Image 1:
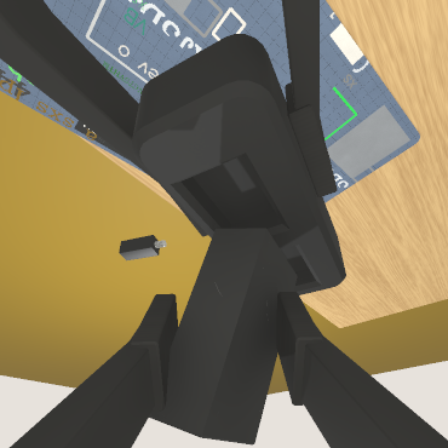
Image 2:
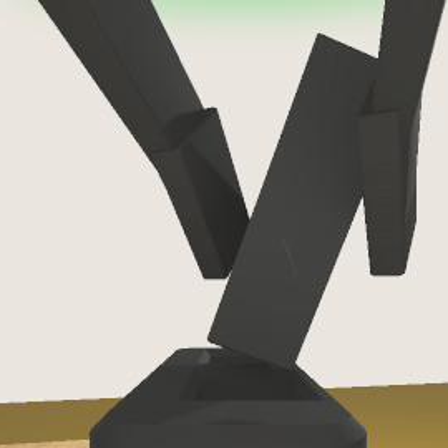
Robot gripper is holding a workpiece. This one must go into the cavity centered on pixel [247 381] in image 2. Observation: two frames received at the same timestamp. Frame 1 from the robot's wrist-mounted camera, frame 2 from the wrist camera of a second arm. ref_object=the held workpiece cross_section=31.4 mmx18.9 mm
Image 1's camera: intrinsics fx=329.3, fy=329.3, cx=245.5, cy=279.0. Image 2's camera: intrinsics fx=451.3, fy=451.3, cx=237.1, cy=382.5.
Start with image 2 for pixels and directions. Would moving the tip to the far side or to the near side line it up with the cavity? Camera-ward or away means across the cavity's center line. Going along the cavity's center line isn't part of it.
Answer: near side
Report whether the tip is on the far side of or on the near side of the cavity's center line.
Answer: far side
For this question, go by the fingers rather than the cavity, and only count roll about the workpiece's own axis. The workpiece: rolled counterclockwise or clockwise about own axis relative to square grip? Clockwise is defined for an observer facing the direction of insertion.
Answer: counterclockwise
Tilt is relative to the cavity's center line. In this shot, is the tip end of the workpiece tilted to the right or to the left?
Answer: It's tilted to the left.
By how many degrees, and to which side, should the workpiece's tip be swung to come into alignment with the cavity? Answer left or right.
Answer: 20 degrees, right
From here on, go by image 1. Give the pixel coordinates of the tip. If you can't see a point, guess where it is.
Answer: (259, 252)
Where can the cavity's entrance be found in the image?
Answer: (236, 209)
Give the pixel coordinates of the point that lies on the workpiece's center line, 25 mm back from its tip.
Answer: (239, 318)
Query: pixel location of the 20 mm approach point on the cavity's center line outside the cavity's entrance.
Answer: (238, 263)
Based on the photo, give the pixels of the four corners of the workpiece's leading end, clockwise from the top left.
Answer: (218, 228), (266, 227), (296, 274), (254, 271)
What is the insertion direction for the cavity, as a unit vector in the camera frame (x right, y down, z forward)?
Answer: [-0.04, -0.87, 0.49]
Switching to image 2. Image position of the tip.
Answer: (246, 348)
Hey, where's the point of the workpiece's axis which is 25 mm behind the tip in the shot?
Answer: (285, 247)
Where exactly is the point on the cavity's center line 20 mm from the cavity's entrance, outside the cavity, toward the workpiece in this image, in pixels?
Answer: (248, 279)
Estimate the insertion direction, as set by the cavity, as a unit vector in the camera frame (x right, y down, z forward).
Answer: [0.00, 0.98, 0.17]
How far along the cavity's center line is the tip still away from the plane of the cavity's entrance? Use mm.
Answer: 4.8 mm
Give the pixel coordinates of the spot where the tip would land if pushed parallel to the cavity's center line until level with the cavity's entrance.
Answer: (246, 367)
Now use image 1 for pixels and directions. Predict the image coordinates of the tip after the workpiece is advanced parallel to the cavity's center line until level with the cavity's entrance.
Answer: (258, 241)
